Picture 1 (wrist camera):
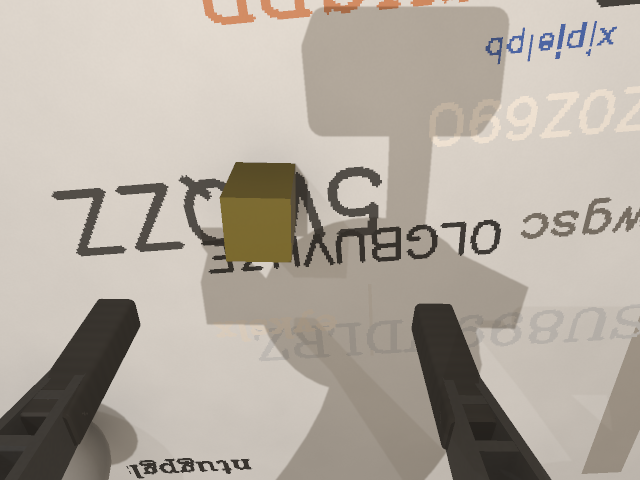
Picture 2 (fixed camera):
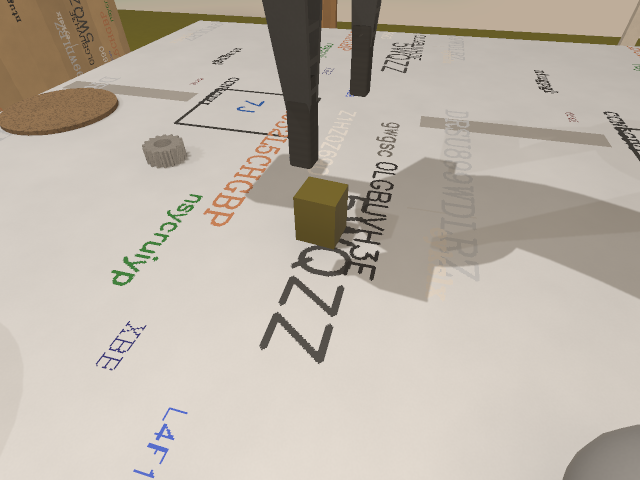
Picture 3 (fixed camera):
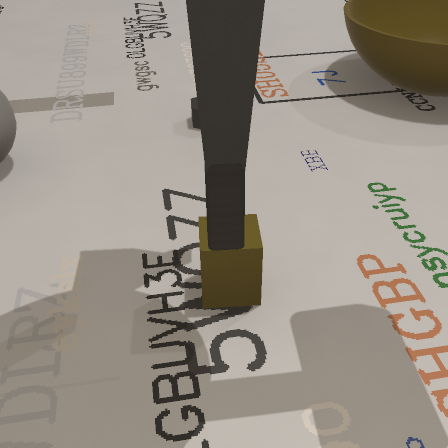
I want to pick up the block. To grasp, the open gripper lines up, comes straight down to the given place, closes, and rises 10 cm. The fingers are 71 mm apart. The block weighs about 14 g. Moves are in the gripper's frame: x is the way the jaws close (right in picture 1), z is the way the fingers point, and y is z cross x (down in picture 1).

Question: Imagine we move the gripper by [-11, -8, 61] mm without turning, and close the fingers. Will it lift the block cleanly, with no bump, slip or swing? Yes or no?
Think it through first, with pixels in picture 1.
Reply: Open fingertips: [162, 185] and [355, 189]
Their height above the table: 5 mm
Way in: clear.
The fingers overlap it by 25 mm from their tips.
Width at the pads: 21 mm
Once gripped, the pads press on it head-on.
Weight: about 14 g
Center of mass: [262, 210], 4 mm horizontally from the middle of where it's gripped
The pads can hold that.
Answer: Yes
